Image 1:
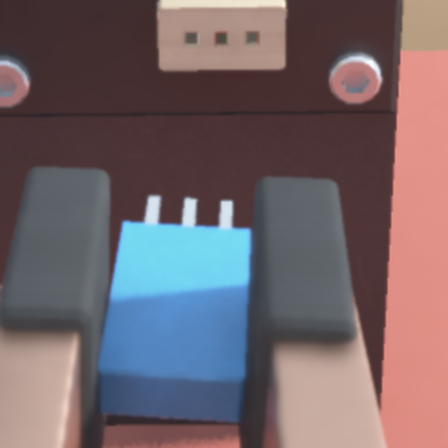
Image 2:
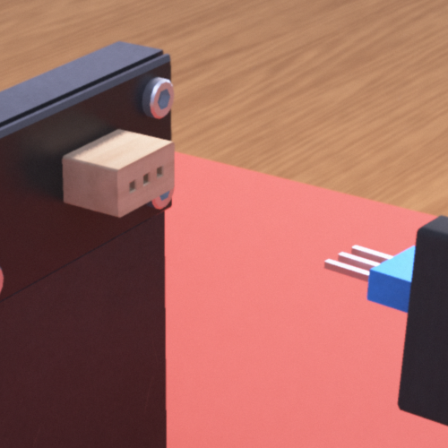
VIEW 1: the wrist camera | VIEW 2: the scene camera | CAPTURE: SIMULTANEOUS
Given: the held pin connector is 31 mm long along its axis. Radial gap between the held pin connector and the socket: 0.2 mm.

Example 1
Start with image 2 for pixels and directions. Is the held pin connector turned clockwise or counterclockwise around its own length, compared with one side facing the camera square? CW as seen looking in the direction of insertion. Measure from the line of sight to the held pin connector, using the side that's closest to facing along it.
counterclockwise

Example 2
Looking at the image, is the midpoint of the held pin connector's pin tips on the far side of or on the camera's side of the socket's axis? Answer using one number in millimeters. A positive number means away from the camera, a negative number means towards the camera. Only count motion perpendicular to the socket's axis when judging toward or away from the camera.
-1.5

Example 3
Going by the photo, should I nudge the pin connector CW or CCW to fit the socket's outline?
Nudge it 3.4° CCW.

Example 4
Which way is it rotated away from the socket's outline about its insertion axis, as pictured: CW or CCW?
CW
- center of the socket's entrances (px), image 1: (221, 38)
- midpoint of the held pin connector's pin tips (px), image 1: (190, 203)
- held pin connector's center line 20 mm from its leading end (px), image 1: (178, 320)
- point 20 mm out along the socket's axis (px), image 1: (222, 111)
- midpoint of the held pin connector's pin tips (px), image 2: (340, 256)
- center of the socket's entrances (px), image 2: (146, 179)
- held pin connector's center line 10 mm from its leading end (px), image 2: (403, 276)
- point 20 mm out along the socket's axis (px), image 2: (260, 207)
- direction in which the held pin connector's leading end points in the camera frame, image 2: [-0.76, -0.26, 0.60]
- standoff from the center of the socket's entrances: 35.0 mm
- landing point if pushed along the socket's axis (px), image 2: (135, 203)
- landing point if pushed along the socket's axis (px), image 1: (195, 62)

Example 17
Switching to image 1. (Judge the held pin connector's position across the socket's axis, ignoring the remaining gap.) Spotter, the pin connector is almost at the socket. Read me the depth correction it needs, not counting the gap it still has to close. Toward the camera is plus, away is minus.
+2.9 mm

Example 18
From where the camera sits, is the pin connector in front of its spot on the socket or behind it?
behind
